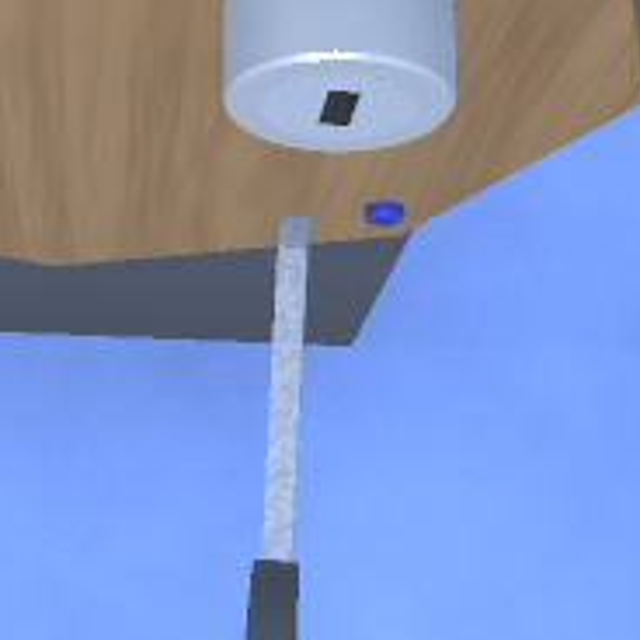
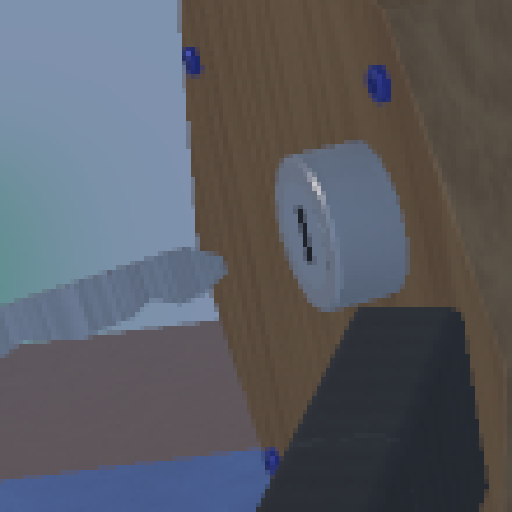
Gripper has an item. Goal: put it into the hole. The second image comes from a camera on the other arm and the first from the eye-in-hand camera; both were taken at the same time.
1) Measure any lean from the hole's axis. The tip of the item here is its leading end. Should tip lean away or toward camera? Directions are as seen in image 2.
away
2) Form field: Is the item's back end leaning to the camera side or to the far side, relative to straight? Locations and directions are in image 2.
The back end leans 3° to the far side.
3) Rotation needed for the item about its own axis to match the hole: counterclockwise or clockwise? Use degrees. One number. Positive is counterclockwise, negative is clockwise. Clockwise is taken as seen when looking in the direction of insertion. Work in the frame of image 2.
-7
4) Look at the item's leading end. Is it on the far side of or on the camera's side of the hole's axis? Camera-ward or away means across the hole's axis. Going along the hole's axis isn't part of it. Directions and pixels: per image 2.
far side
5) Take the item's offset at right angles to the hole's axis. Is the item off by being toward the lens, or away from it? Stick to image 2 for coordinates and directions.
Away from the lens, 3.4 mm.
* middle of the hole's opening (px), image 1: (339, 108)
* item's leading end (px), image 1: (294, 219)
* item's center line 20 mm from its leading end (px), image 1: (281, 480)
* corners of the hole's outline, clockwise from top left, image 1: (328, 89), (361, 91), (348, 125), (317, 124)
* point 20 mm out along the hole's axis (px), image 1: (338, 365)
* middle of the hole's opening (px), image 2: (305, 234)
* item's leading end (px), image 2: (222, 264)
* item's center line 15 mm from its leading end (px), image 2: (78, 311)
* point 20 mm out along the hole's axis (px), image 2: (115, 282)
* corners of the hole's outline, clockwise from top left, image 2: (295, 205), (303, 208), (314, 264), (306, 261)
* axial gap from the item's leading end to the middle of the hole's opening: 0.0083 m
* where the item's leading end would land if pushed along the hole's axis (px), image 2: (297, 245)
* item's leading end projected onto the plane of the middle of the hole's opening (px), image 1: (295, 114)
